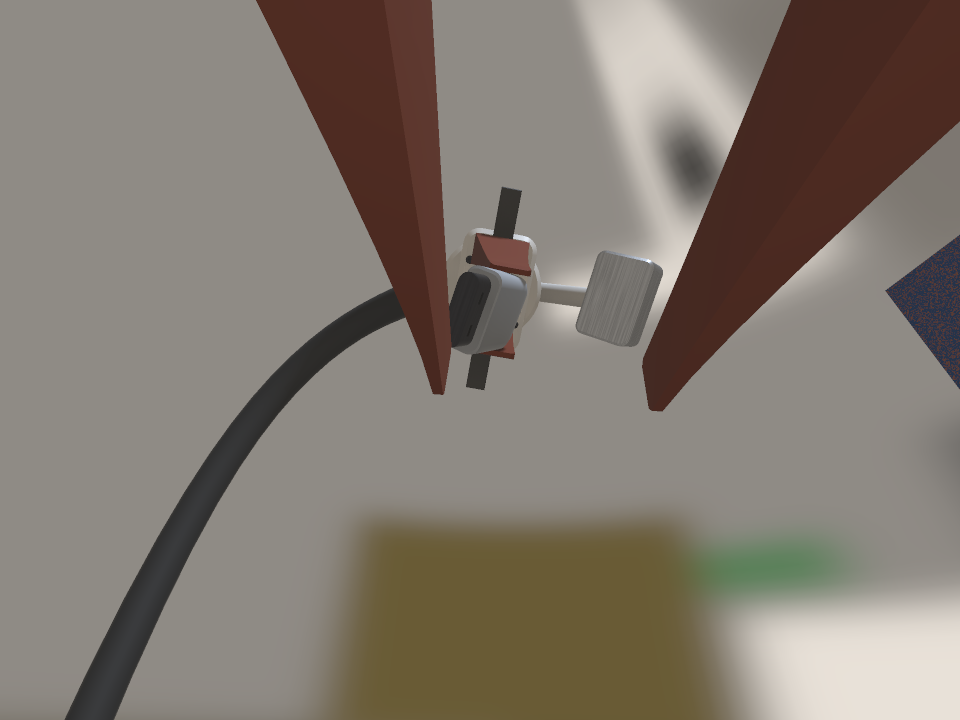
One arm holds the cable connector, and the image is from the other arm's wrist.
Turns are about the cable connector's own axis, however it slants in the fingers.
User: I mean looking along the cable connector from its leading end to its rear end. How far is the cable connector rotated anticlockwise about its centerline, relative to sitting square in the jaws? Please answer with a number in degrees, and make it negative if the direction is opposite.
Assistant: -9.6
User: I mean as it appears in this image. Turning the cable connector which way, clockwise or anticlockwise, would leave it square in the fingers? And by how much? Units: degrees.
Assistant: Anticlockwise, 9.6°
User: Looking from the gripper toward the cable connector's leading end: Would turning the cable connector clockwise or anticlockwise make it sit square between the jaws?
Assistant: Clockwise
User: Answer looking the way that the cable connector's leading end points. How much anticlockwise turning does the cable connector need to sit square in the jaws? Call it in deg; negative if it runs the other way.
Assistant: -9.6
